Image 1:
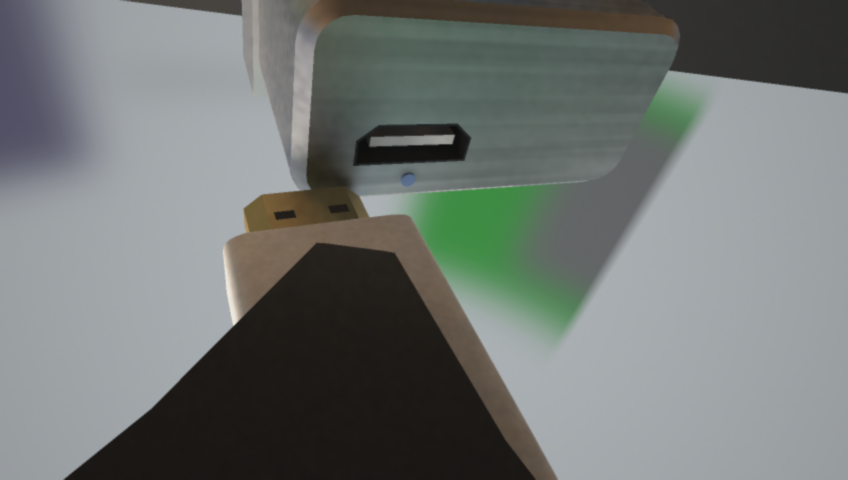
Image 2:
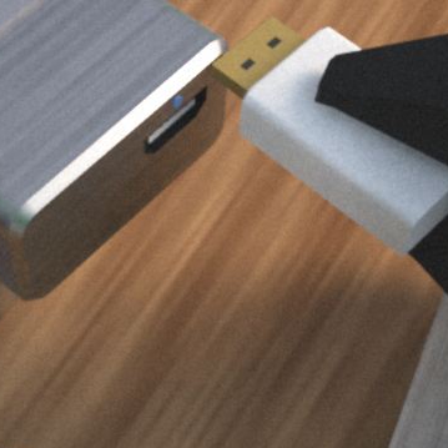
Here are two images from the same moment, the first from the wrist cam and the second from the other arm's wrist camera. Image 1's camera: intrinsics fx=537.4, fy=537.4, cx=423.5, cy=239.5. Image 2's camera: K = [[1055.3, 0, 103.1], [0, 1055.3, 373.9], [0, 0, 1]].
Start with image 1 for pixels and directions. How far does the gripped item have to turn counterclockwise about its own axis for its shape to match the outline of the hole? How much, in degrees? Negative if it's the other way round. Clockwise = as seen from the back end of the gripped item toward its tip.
-1

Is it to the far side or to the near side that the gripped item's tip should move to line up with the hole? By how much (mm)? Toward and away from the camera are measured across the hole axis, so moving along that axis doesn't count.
near side, 0.7 mm
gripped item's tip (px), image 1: (303, 203)
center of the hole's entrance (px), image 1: (415, 144)
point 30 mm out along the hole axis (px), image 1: (525, 338)
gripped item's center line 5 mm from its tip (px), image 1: (313, 230)
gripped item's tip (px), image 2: (239, 49)
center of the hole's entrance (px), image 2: (175, 123)
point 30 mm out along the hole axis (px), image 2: (320, 224)
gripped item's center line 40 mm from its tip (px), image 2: (437, 192)
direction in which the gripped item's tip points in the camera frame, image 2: [-0.70, -0.64, 0.33]
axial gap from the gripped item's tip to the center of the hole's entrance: 1.4 mm
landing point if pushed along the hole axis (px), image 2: (233, 44)
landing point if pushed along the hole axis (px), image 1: (301, 196)

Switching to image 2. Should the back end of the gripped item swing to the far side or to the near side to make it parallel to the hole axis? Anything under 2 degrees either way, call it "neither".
neither
